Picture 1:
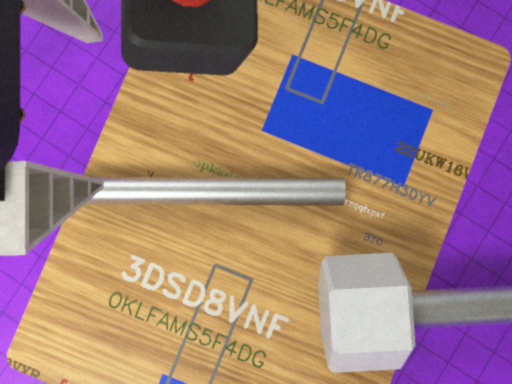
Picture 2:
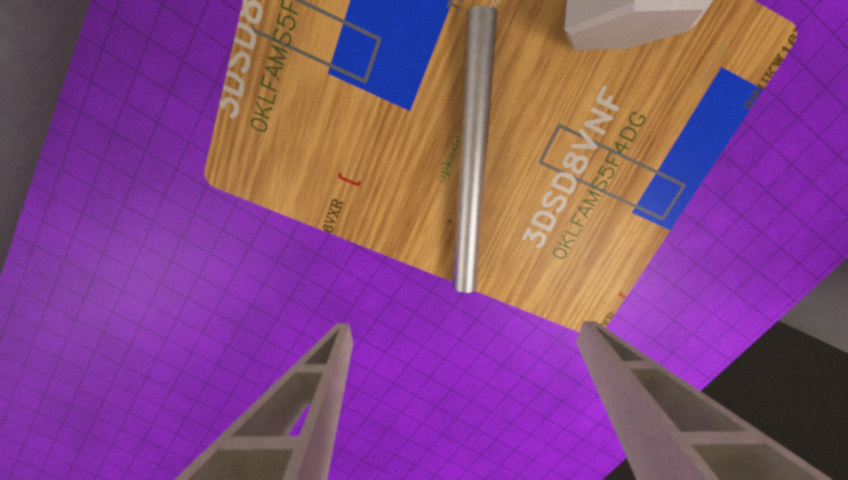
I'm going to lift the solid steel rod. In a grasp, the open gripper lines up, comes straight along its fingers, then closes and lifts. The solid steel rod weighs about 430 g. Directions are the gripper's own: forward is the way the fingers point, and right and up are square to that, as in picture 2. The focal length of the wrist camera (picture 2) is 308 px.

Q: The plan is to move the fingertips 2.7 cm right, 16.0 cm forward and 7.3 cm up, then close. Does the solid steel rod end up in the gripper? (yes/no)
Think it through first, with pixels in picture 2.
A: Open fingertips: (433, 38) and (536, 37)
Their height above the table: 2.5 cm
Way in: clear.
Between the pads: nothing. They close 0.5 cm short of it.
Answer: no
